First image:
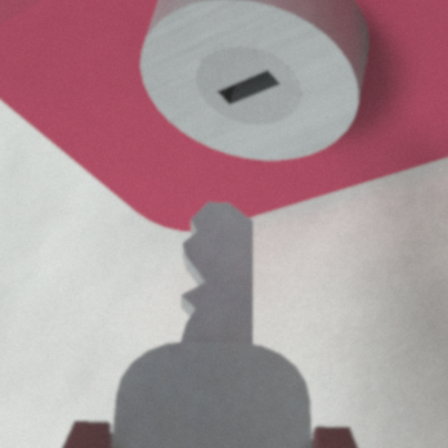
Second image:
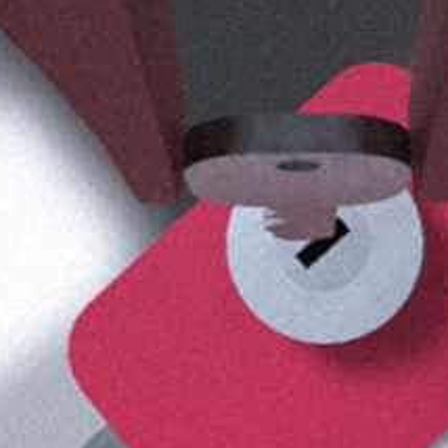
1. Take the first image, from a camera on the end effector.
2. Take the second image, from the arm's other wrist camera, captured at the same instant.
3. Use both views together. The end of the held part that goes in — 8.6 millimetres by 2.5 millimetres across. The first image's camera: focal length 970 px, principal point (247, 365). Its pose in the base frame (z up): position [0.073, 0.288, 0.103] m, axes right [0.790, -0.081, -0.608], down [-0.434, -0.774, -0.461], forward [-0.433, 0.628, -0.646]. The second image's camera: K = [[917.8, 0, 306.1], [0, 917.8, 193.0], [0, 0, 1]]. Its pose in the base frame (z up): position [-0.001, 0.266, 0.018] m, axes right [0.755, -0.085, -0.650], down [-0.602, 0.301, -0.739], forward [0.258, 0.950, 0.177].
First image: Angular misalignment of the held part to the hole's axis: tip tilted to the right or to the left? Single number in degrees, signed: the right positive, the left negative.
-9.5
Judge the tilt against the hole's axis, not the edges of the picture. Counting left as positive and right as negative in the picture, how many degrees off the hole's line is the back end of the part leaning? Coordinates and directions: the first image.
-9.5°
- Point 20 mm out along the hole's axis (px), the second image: (297, 239)
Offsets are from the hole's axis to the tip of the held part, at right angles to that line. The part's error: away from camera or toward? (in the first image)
Toward the camera.
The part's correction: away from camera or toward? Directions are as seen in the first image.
Away from the camera.
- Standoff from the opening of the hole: 21.3 mm
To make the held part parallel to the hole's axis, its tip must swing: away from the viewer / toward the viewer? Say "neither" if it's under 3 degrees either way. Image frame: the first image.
Toward
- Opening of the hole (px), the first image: (248, 87)
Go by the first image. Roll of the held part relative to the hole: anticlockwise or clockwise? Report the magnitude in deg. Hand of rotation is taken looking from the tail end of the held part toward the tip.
Clockwise, 39.9 degrees
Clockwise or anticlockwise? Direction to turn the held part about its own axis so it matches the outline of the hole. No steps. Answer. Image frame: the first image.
Anticlockwise
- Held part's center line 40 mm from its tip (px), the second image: (297, 142)
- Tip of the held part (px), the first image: (218, 209)
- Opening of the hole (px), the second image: (322, 243)
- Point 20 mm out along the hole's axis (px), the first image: (217, 205)
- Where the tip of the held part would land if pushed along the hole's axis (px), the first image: (251, 82)
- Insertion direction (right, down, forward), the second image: [0.18, 0.08, 0.98]
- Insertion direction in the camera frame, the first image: [0.20, -0.88, 0.44]
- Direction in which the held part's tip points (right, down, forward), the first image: [0.00, -0.82, 0.58]
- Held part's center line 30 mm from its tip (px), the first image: (213, 411)
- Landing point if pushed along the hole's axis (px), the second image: (324, 236)
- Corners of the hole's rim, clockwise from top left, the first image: (216, 91), (267, 69), (280, 83), (229, 104)
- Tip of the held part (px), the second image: (298, 231)
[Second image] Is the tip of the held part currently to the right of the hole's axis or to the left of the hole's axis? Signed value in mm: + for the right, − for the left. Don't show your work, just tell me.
0.3
